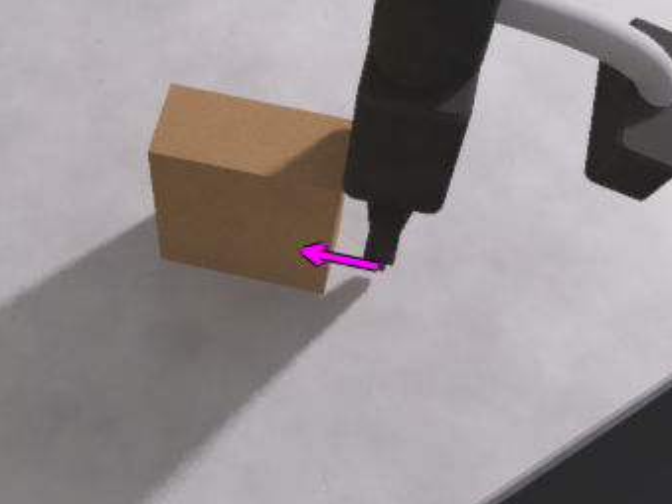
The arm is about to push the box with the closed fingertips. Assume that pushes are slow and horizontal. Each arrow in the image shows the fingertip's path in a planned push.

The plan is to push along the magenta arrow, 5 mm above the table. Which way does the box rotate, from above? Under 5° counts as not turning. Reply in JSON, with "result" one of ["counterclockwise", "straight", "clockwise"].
{"result": "straight"}
